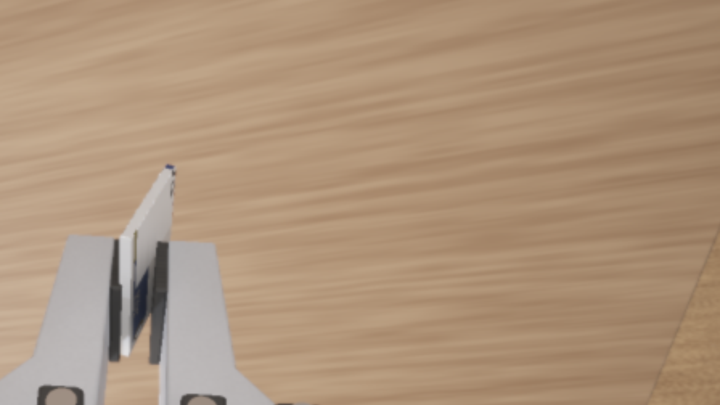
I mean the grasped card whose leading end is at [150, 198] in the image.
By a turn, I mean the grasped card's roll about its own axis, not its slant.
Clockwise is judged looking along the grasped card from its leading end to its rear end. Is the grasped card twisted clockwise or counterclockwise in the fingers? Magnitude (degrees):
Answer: clockwise, 19 deg
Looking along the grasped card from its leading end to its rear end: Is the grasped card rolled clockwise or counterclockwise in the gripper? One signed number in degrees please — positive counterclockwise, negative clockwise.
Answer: -19
